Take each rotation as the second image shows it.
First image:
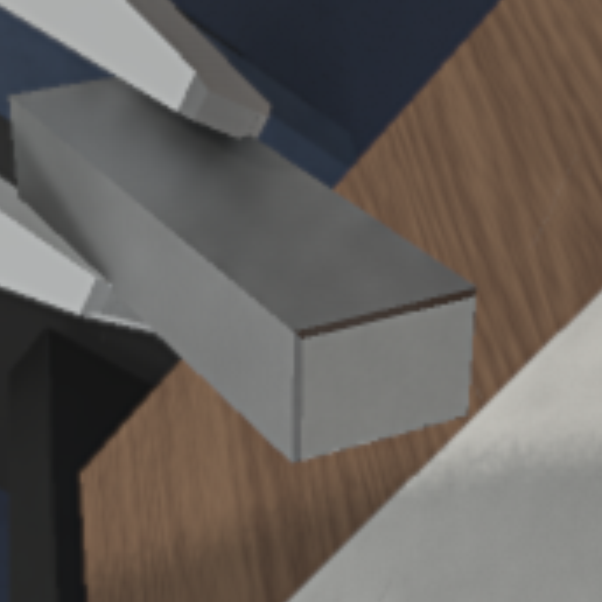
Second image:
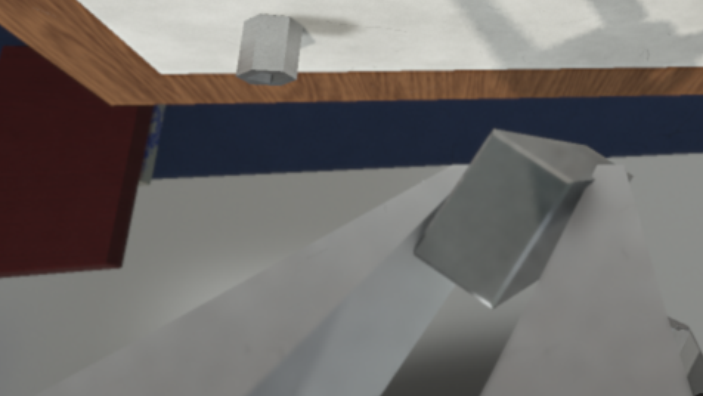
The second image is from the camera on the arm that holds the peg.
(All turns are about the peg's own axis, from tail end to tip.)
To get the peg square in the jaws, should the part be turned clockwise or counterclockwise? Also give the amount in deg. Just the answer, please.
Counterclockwise, 31.6 degrees
